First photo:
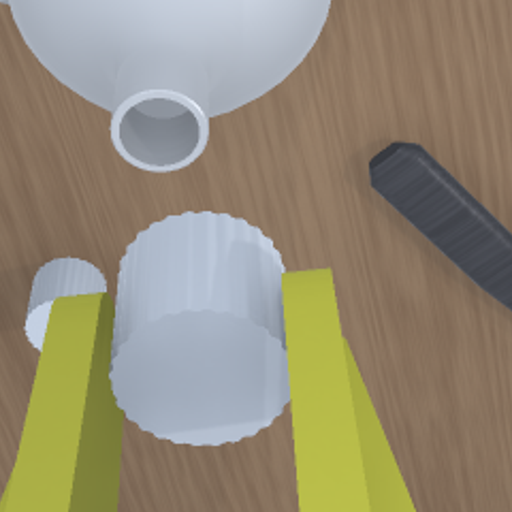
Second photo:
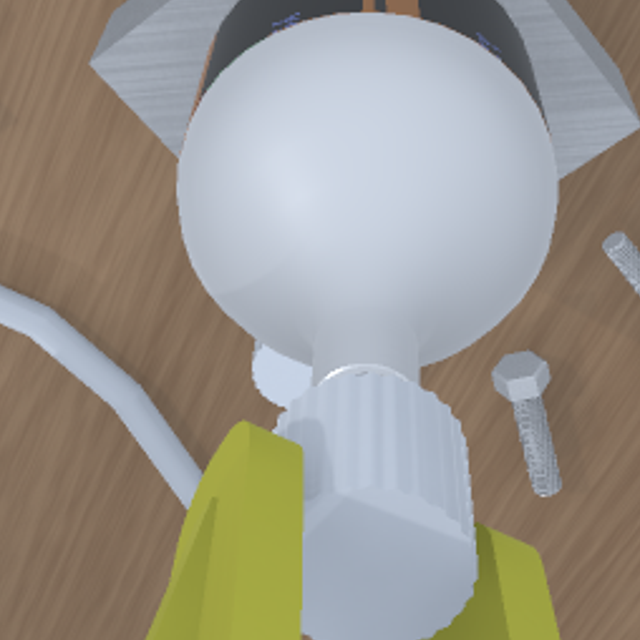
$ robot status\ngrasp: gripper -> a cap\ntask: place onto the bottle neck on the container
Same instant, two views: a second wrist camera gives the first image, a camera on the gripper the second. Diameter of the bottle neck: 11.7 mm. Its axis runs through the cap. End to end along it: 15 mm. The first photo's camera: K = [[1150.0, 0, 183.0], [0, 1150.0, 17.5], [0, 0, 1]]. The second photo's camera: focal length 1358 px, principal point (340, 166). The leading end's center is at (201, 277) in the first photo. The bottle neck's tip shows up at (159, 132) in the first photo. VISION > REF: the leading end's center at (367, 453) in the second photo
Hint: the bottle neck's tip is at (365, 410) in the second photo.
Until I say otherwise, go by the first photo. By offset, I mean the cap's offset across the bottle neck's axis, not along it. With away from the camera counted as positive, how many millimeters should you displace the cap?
-6.9 mm
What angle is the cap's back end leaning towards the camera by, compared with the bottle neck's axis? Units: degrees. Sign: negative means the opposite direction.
0.0
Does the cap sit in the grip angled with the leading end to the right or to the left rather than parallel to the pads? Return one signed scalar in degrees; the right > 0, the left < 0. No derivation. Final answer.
-0.3
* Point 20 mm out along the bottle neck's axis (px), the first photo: (152, 240)
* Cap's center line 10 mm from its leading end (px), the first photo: (202, 344)
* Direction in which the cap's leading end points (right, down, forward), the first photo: [0.01, -0.47, 0.88]
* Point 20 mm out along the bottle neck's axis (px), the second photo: (364, 545)
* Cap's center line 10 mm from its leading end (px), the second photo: (367, 530)
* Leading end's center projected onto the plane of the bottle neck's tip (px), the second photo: (368, 341)
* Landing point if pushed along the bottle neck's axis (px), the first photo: (202, 181)
